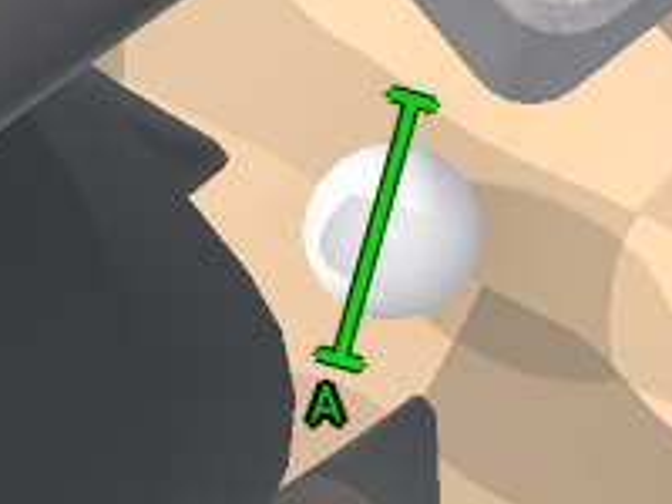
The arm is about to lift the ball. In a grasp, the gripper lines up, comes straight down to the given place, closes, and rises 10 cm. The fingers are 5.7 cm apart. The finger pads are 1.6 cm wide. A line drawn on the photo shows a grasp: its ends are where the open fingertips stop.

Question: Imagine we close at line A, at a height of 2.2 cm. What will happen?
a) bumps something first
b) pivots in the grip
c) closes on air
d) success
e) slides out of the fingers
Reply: d
